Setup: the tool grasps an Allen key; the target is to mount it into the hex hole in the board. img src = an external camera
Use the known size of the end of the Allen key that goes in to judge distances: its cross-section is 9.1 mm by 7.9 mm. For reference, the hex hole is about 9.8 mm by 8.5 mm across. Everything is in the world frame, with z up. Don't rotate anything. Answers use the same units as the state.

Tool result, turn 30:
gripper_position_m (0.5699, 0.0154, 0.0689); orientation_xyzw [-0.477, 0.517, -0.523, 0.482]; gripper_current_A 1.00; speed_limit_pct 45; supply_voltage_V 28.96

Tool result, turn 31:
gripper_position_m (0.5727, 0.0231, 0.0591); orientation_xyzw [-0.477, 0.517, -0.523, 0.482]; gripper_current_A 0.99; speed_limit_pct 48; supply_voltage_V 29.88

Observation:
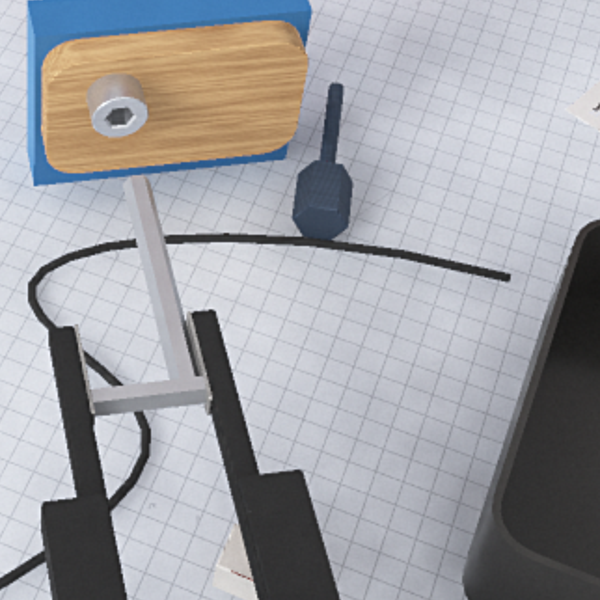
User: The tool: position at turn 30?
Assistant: (0.5699, 0.0154, 0.0689)
